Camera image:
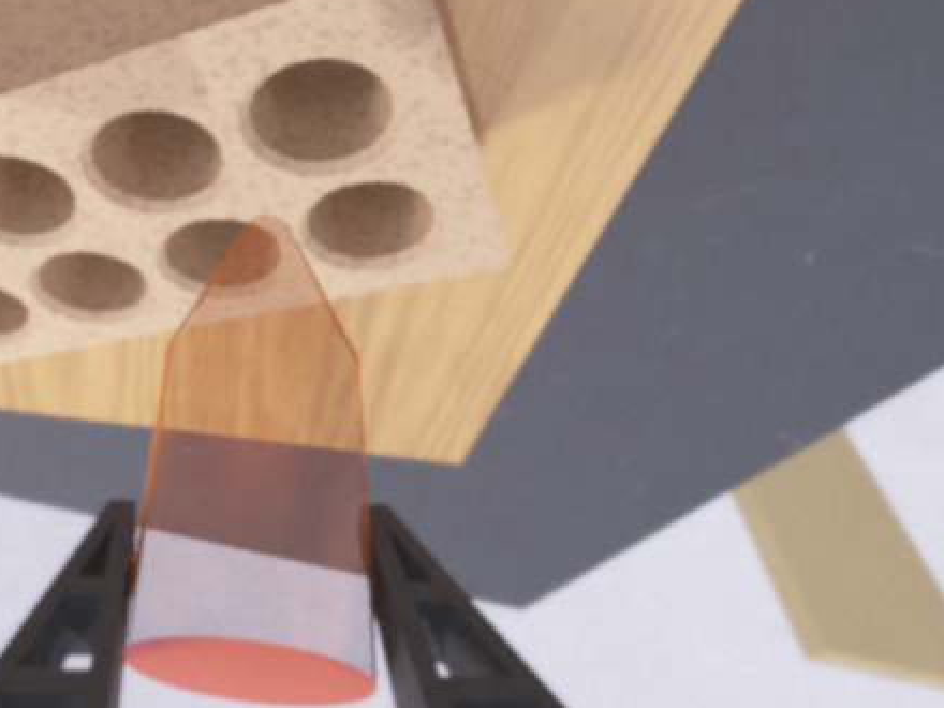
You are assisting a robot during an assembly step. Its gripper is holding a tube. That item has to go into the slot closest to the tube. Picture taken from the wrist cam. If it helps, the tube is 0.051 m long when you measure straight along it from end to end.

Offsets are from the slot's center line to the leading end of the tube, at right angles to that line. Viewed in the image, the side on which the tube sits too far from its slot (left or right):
Left
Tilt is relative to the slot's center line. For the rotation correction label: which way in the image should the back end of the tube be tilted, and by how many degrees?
Right, 3°
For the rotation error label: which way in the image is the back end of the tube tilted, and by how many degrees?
Left, 3°
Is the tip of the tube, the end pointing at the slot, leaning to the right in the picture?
Yes
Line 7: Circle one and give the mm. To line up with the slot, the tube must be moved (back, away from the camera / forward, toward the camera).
Back, away from the camera, 3.3 mm
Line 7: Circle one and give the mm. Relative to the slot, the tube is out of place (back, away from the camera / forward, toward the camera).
Forward, toward the camera, 3.3 mm
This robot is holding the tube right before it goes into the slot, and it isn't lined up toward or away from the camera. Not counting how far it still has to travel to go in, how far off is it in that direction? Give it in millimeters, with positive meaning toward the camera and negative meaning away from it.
+3.3 mm
